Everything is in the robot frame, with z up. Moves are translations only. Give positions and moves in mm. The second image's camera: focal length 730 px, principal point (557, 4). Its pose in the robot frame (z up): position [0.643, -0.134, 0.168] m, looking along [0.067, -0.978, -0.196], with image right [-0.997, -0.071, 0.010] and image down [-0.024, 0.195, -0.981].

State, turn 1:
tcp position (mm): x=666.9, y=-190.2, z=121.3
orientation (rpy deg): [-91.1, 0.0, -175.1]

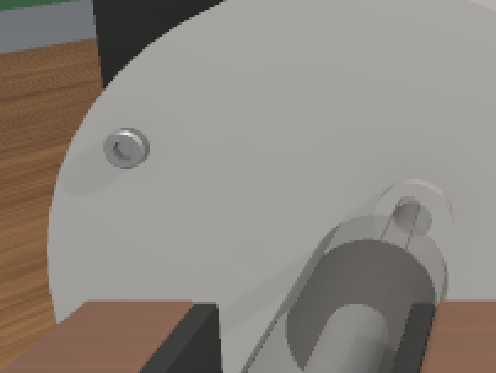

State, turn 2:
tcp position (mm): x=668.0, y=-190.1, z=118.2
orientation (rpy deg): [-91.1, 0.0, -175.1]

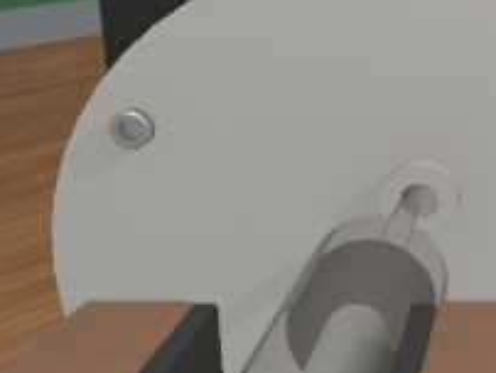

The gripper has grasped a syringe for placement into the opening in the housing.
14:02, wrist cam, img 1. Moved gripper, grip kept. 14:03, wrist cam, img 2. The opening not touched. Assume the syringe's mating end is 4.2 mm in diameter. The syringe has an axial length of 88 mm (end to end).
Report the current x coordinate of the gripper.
668.0 mm
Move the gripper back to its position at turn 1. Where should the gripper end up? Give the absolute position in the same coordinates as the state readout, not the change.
x=666.9, y=-190.2, z=121.3
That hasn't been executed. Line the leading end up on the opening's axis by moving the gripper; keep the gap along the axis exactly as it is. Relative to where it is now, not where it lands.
x=-1.2, y=-0.1, z=-0.2
